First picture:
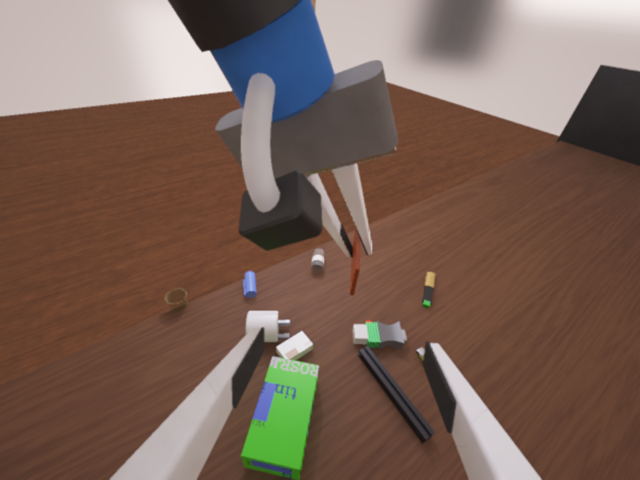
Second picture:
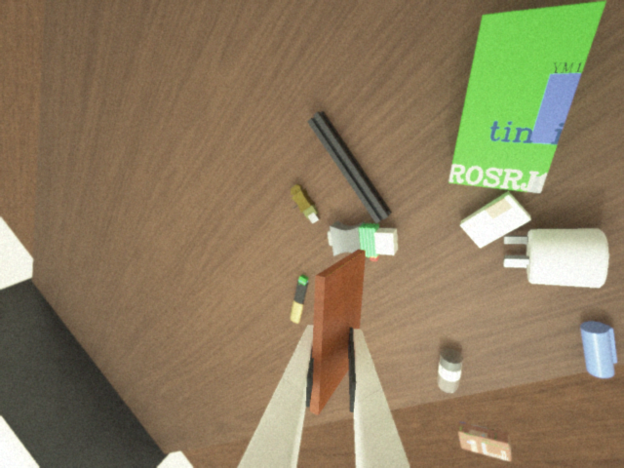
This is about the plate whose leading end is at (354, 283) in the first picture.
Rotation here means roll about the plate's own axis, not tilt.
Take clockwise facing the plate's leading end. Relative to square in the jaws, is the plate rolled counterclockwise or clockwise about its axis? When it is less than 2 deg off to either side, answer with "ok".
clockwise

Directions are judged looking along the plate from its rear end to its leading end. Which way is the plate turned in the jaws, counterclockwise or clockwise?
counterclockwise

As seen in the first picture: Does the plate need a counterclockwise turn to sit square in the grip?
yes
